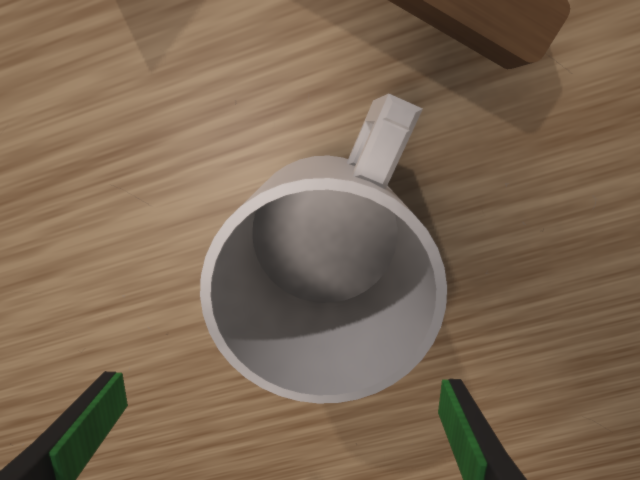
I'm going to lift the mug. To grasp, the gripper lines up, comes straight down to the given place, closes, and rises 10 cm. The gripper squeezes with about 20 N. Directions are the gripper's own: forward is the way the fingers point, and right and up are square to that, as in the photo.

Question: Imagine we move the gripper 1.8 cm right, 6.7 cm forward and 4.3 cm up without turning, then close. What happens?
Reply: It's held firmly, and lifts cleanly.

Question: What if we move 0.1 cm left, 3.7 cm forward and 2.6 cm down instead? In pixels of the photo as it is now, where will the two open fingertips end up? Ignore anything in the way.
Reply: (177, 381) and (406, 386)

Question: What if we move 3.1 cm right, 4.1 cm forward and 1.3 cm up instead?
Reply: (250, 293) and (493, 298)
